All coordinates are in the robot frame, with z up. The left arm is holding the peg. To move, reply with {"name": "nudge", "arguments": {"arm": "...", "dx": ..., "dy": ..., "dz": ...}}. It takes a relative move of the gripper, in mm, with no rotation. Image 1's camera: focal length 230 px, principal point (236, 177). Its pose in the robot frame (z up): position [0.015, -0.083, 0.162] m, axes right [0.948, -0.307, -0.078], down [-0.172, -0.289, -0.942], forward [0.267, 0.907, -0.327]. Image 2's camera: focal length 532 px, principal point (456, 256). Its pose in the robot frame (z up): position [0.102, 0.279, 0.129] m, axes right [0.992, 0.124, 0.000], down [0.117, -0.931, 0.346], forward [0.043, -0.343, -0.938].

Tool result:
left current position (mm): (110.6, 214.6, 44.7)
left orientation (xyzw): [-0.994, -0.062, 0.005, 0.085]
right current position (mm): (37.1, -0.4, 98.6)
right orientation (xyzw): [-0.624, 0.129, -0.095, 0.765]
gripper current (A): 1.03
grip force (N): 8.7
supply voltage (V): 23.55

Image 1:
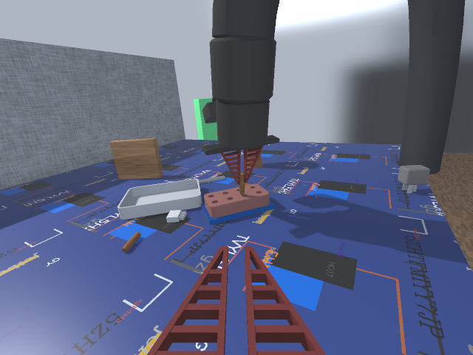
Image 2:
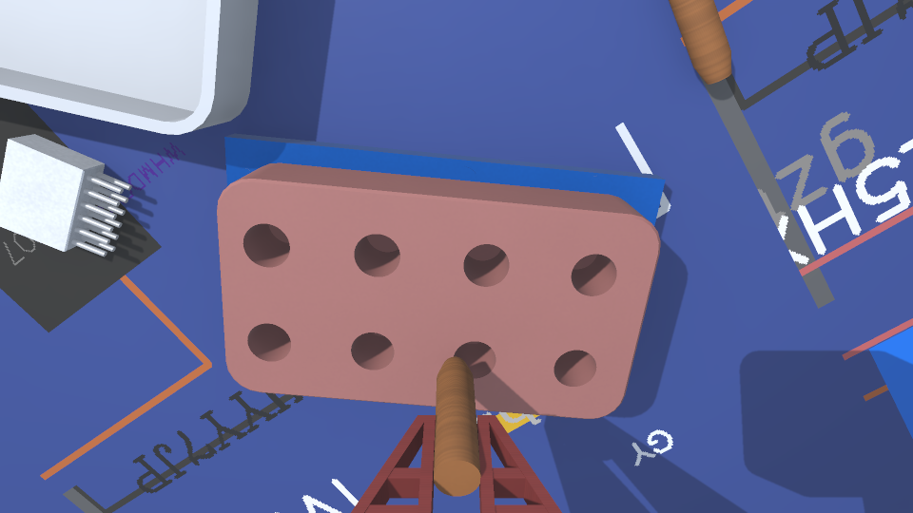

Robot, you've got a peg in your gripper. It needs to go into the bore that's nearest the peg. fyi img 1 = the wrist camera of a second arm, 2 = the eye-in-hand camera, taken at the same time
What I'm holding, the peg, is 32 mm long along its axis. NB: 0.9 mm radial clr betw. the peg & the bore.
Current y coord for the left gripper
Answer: 214.6
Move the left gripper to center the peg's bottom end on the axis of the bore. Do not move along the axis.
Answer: {"name": "nudge", "arguments": {"arm": "left", "dx": 4.5, "dy": 0.6, "dz": 0.0}}
